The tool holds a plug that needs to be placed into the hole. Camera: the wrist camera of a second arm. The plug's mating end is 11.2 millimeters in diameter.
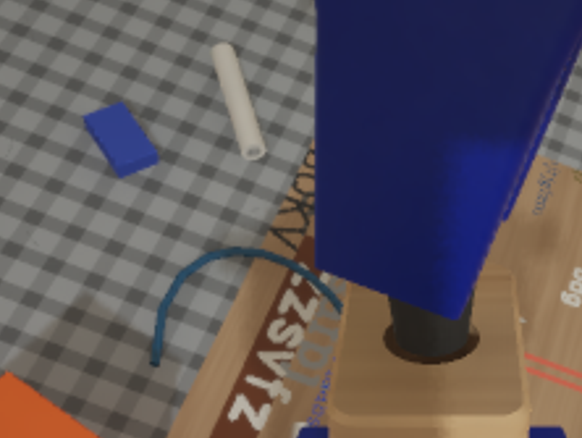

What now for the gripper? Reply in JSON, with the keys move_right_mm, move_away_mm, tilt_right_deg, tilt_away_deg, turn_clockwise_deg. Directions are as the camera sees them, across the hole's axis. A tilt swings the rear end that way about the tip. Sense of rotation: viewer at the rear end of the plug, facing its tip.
{"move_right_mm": 0.0, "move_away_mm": 0.0, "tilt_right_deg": 0, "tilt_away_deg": 0, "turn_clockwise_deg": 0}
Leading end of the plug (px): (431, 336)
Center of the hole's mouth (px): (431, 337)
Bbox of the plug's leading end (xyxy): [395, 317, 467, 356]
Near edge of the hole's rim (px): (431, 364)
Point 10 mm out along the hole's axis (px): (430, 261)
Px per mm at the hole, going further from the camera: 4.6
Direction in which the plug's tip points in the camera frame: [0.00, 0.79, 0.61]
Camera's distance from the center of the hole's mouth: 11.3 cm

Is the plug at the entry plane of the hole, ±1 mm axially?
Yes
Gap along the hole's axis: 0.2 mm
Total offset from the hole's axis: 0.0 mm
